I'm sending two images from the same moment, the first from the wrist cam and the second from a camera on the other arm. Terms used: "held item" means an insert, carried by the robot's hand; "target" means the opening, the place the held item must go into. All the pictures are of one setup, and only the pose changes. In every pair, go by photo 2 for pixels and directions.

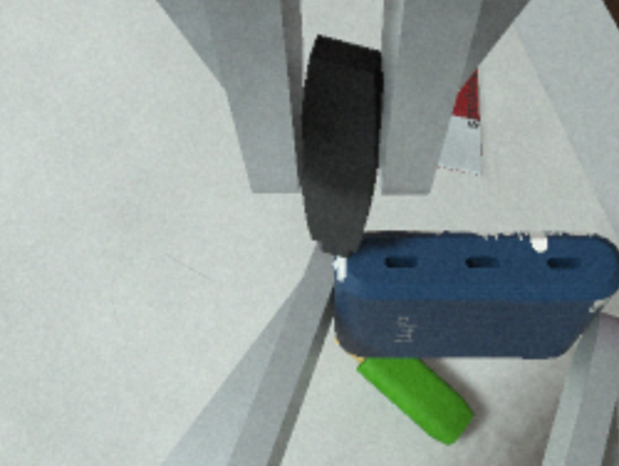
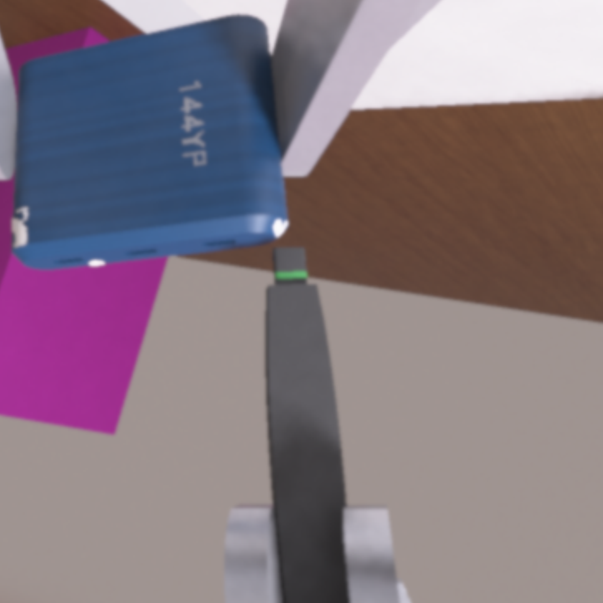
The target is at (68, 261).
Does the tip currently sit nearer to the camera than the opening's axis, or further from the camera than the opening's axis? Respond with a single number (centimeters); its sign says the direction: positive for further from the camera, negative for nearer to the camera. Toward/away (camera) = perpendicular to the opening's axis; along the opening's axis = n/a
-0.84
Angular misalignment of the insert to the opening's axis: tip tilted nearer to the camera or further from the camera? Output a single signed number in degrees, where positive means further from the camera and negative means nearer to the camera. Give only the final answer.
-1
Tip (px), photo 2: (288, 248)
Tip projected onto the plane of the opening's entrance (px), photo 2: (286, 236)

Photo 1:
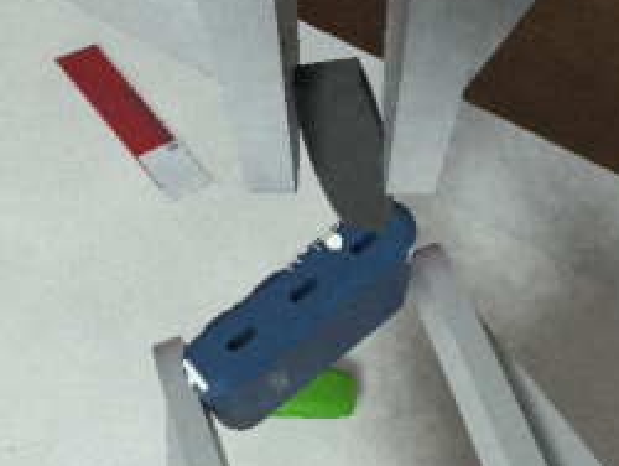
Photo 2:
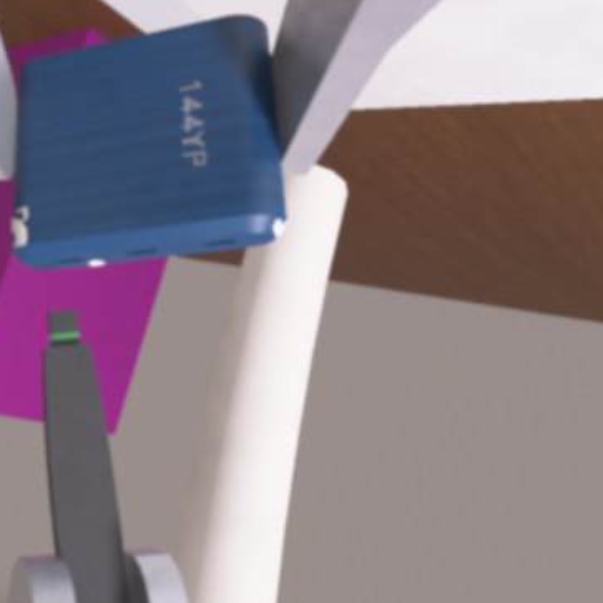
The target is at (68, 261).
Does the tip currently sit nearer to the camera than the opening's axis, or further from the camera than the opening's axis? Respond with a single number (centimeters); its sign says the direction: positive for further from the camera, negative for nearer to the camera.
-0.07
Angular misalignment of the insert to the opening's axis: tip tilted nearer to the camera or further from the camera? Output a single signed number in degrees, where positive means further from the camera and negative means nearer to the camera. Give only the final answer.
3
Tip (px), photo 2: (61, 311)
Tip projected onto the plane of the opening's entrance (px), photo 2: (62, 259)

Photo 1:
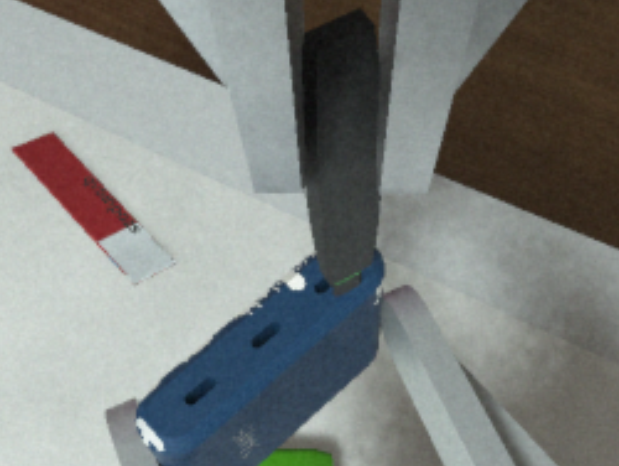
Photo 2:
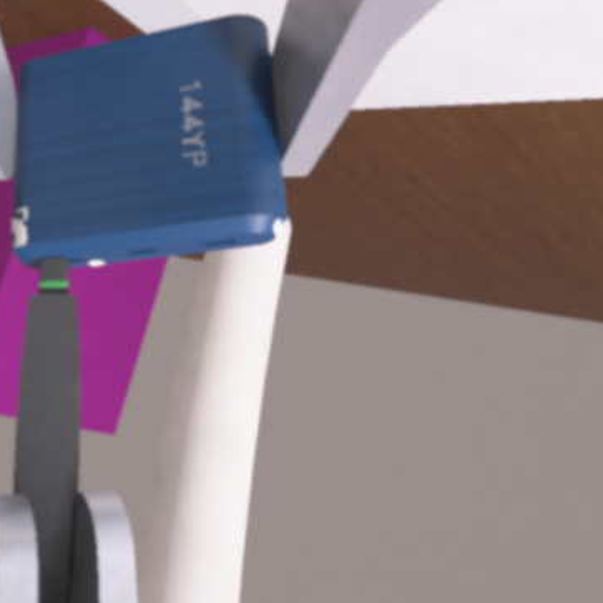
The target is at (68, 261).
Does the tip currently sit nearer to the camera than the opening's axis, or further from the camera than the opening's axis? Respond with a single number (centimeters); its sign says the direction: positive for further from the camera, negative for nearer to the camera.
-0.20
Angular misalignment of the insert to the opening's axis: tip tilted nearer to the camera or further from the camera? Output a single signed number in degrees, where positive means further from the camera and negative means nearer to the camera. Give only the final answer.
-6
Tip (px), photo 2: (54, 259)
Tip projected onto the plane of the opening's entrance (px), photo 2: (54, 257)
